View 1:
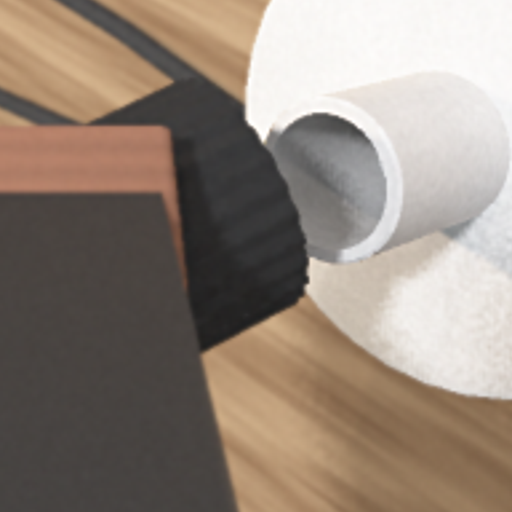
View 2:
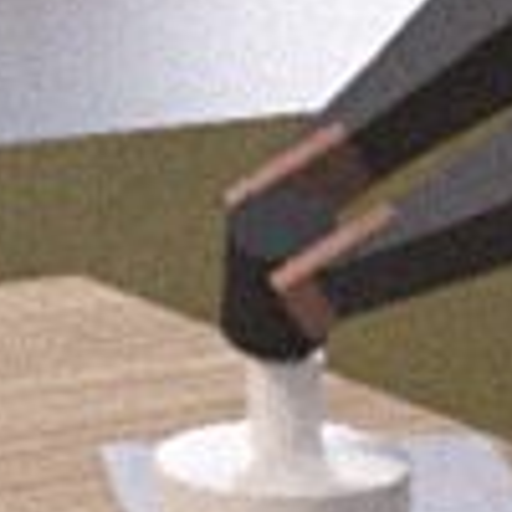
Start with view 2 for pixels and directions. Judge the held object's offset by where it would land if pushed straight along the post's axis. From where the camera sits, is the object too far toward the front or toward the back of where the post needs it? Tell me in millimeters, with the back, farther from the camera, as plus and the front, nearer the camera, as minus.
-4.2 mm
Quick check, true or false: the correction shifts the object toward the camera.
False
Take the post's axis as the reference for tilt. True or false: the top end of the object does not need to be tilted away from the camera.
False
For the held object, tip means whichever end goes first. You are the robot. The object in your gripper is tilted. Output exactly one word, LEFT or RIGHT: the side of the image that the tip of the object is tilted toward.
LEFT
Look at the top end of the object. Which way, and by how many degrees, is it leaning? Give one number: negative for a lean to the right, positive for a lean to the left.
-2°
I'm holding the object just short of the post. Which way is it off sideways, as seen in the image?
Left.
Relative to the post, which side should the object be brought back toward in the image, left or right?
Right
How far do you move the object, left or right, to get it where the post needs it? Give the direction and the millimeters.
2.6 mm right
